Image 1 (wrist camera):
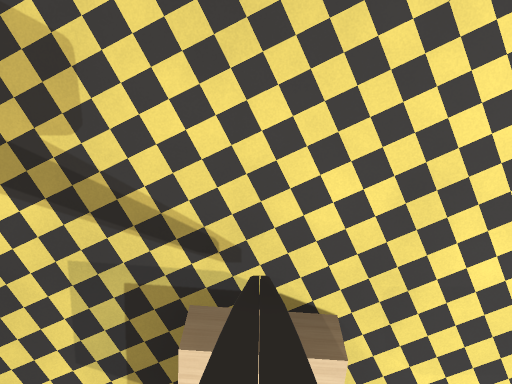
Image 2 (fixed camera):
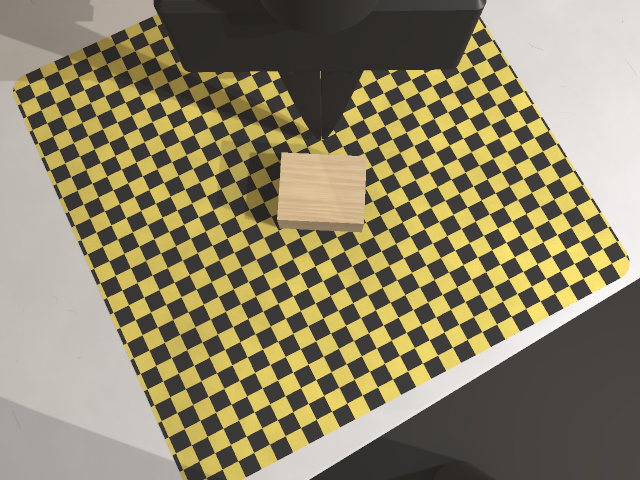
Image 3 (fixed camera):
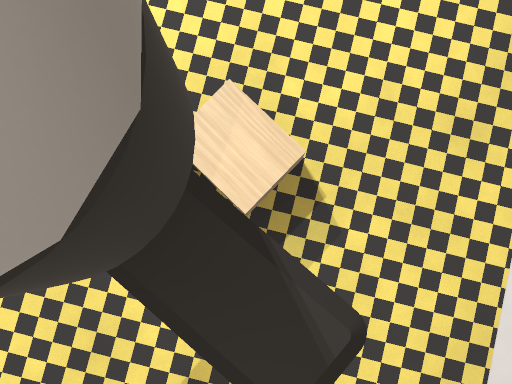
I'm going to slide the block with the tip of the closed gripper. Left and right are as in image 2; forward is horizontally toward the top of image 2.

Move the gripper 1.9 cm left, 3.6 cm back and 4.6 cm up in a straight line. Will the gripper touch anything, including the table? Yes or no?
No
